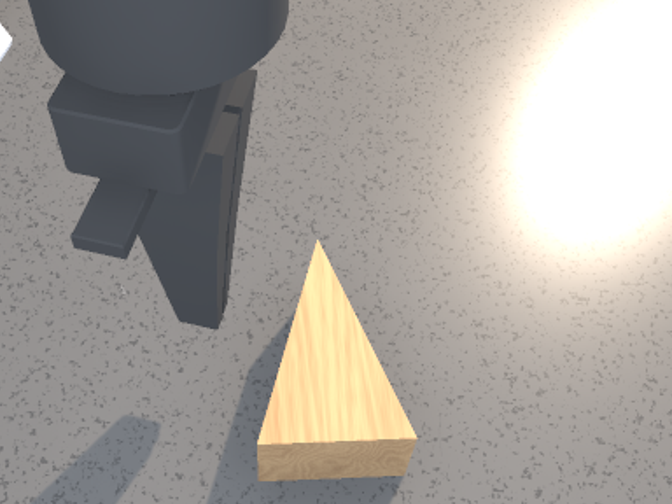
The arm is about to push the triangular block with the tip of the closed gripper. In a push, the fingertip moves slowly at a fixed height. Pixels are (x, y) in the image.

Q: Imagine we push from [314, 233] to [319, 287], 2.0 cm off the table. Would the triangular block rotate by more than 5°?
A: No
